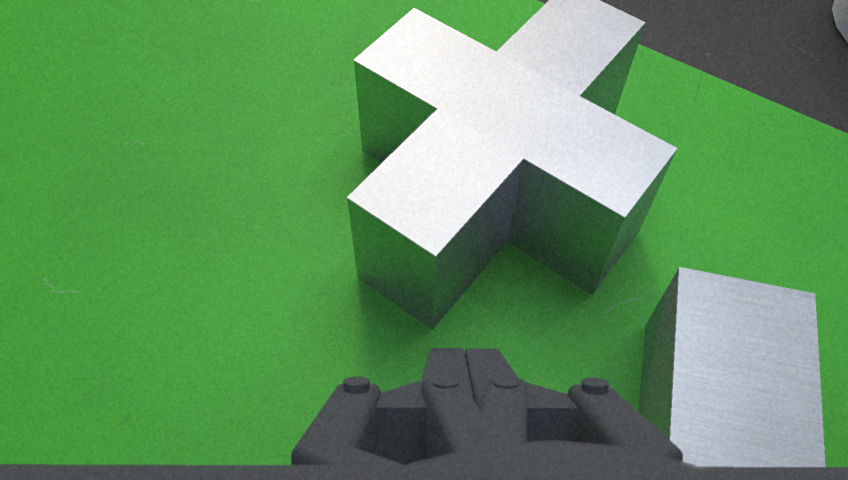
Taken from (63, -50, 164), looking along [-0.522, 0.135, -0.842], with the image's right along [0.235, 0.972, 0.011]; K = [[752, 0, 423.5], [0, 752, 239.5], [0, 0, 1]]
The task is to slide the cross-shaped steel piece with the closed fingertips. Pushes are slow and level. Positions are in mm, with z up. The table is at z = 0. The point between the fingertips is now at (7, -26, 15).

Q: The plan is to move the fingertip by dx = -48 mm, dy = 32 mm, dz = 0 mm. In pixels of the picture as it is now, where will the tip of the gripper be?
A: (537, 175)

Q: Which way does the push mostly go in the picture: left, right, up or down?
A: up

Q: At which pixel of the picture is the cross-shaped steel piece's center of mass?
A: (501, 149)

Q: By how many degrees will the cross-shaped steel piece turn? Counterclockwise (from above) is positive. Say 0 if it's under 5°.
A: 10
